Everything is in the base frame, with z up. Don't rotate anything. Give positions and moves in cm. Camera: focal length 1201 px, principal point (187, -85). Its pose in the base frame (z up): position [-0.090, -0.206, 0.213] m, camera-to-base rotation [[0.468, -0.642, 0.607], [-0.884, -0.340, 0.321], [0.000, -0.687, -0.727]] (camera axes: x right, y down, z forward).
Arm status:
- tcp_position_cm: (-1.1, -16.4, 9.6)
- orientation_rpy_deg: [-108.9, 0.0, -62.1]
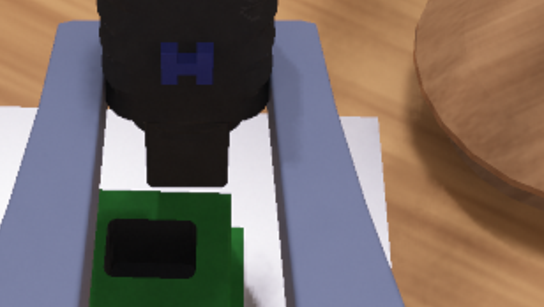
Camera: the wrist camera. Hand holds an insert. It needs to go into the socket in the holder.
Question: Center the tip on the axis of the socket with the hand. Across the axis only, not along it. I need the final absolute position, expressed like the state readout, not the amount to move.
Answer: (-2.0, -16.4, 9.6)
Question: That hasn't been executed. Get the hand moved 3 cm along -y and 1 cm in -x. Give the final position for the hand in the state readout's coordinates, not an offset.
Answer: (-2.1, -19.4, 9.6)
